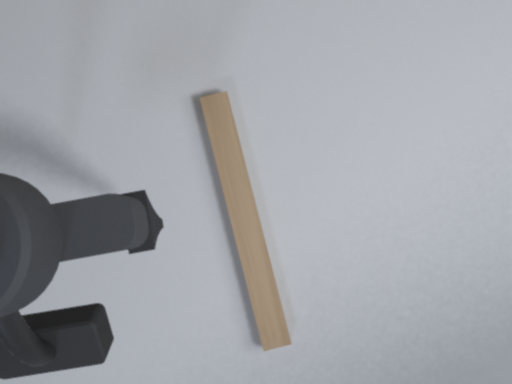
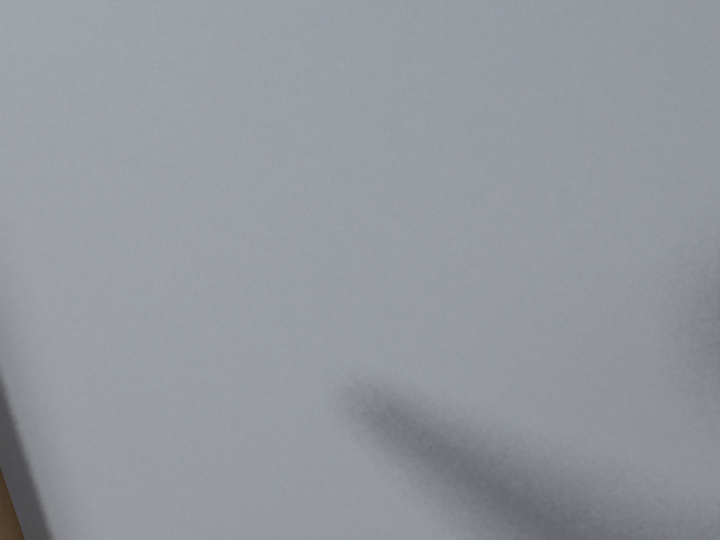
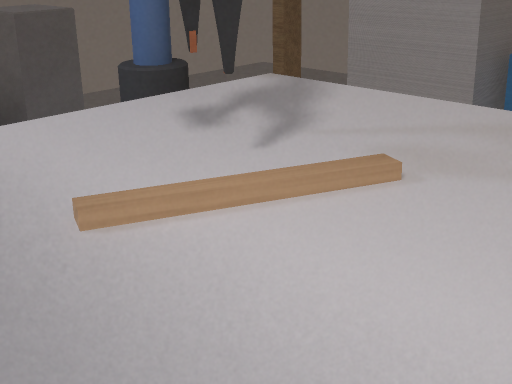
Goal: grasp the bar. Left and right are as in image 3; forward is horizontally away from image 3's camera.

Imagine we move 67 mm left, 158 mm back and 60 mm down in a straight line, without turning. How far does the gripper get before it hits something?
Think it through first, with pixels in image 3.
Path of the gripper's tip: (209, 61) to (87, 202)
Height above the table: 73 mm to 14 mm
Nothing is in the way.
Answer: All the way
